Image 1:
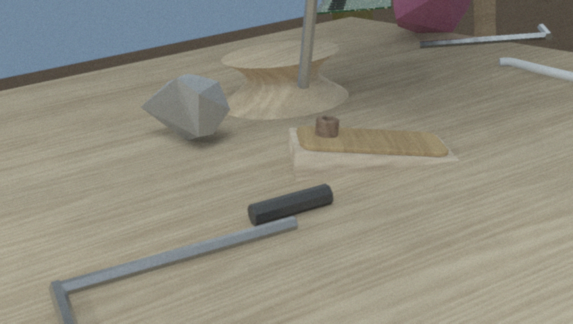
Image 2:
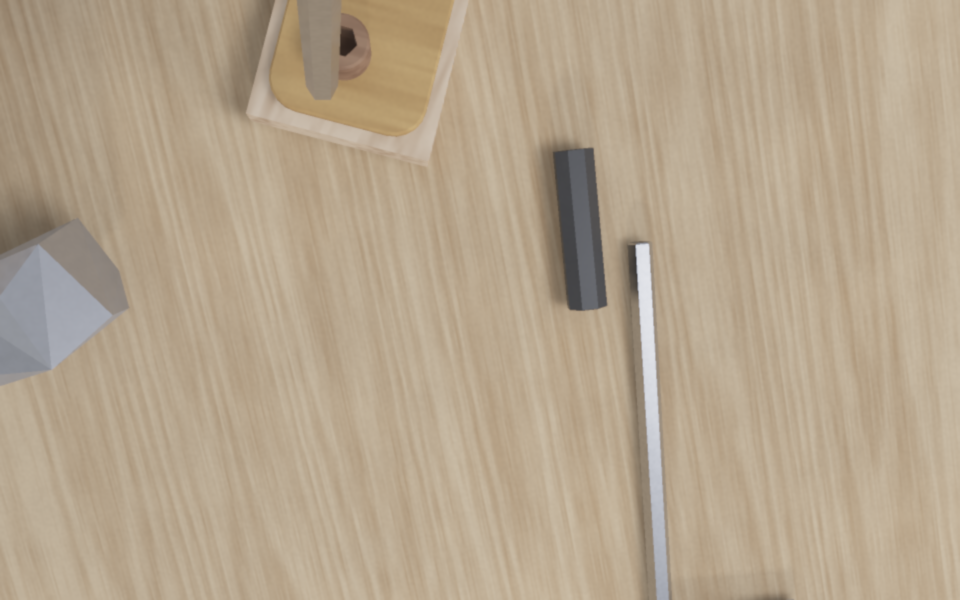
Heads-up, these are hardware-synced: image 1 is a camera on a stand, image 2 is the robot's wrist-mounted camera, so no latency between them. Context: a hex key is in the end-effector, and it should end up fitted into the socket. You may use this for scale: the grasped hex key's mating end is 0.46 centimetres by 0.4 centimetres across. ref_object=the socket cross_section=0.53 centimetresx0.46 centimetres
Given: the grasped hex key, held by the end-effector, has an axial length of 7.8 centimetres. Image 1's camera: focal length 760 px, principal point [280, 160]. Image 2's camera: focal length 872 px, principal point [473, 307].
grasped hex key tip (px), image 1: [303, 87]
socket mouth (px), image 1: [327, 118]
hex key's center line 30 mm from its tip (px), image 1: [310, 9]
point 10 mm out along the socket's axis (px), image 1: [330, 93]
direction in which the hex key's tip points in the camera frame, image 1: [-0.08, 0.91, 0.41]
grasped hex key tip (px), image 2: [322, 86]
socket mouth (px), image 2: [340, 40]
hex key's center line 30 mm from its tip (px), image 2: [319, 19]
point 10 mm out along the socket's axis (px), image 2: [336, 18]
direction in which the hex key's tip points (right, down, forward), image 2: [-0.16, 0.00, 0.99]
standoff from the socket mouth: 12 mm
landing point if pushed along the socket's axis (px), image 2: [329, 107]
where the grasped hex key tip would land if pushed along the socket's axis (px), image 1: [300, 117]
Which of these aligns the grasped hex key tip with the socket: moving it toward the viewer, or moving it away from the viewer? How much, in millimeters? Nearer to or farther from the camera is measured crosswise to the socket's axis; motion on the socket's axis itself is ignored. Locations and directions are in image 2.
away, 10 mm
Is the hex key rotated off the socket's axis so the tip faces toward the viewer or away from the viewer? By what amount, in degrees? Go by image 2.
away, 3°
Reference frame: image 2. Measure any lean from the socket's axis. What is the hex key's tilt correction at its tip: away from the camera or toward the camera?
The tip needs 3° toward the camera.
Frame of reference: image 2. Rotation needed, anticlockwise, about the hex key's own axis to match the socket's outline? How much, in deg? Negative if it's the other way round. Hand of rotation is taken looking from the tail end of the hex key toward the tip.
-17
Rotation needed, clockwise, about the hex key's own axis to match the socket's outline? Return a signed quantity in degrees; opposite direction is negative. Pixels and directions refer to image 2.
17
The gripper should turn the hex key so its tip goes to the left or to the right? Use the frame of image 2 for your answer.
So the tip goes to the right.
